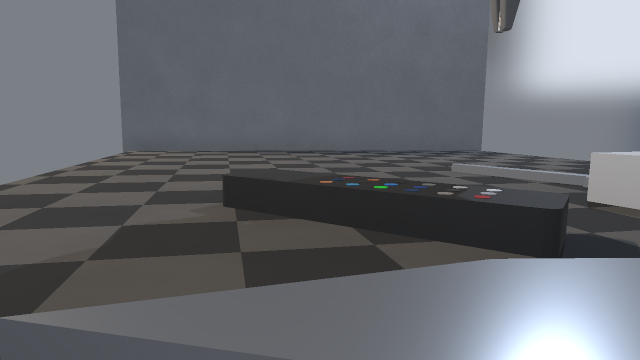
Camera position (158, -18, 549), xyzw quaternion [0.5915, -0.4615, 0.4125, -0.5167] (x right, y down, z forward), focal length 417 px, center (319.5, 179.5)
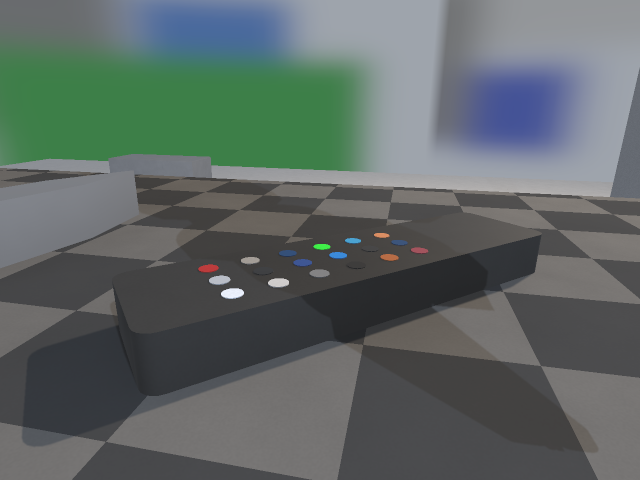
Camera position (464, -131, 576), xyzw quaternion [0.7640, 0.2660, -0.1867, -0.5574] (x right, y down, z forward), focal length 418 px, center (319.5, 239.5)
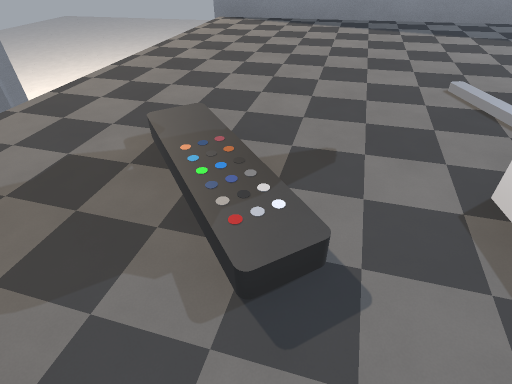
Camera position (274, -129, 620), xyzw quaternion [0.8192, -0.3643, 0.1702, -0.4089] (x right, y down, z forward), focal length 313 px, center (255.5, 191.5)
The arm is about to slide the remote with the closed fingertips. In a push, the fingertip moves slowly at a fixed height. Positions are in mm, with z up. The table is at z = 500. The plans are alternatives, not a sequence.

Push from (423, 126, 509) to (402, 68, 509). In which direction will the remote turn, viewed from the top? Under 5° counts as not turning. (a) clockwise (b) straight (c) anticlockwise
b

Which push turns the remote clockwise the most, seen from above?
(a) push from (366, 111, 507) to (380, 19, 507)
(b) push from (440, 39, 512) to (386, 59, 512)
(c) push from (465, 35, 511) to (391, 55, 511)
(a)
